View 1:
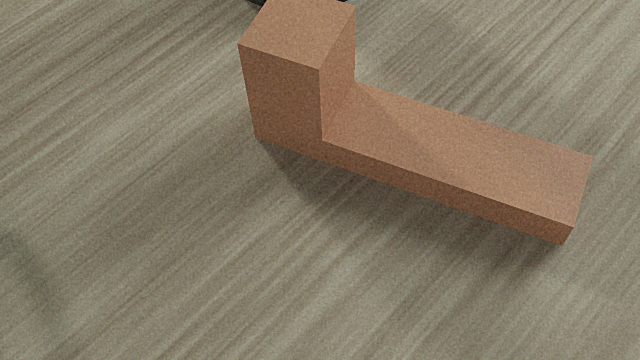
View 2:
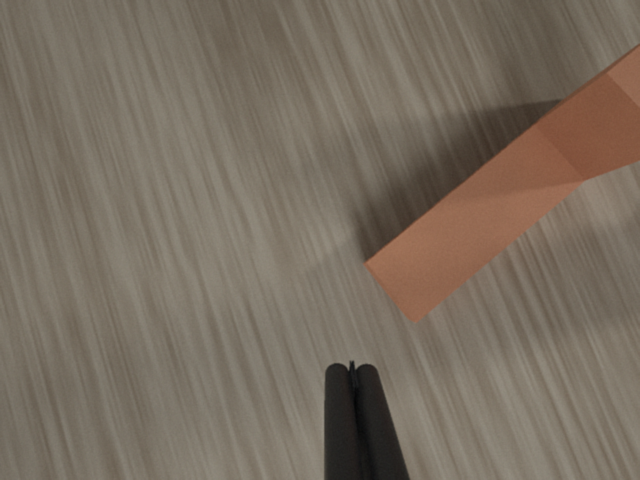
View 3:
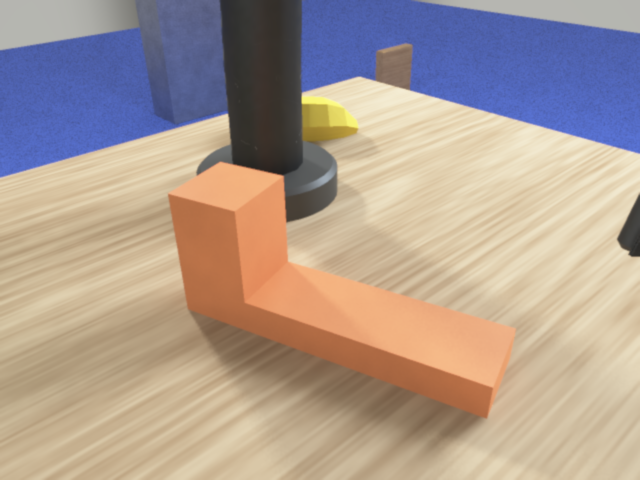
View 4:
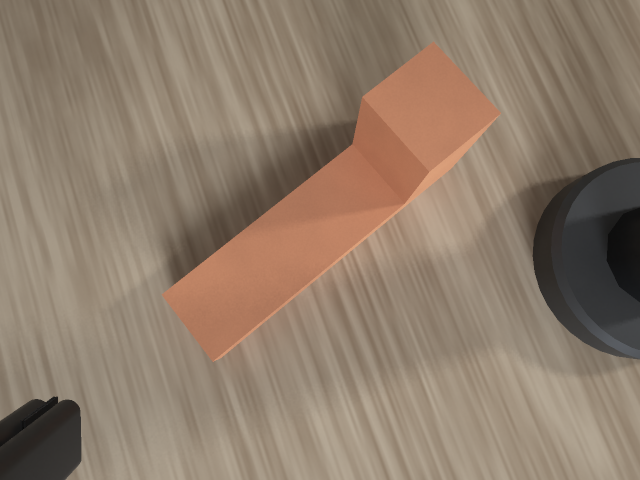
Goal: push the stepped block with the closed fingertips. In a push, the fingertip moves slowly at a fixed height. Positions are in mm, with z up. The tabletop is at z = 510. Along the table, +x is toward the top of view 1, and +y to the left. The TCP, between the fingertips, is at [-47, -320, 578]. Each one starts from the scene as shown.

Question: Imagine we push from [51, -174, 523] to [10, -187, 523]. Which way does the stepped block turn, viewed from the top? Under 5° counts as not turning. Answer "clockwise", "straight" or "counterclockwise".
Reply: counterclockwise

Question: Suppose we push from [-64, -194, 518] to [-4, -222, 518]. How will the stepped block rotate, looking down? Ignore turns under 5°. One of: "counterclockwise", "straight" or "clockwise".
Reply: counterclockwise

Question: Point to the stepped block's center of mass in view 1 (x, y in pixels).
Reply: [370, 113]

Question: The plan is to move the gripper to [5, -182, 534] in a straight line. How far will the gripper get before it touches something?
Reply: About 139 mm

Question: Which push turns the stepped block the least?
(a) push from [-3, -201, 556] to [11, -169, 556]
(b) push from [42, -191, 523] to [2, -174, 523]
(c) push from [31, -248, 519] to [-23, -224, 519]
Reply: (a)

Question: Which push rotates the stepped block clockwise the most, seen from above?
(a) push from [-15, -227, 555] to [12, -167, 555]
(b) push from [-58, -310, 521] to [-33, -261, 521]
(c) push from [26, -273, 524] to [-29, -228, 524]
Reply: (c)

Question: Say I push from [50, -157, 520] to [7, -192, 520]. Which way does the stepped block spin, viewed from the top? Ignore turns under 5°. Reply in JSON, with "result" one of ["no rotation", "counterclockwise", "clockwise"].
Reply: {"result": "counterclockwise"}
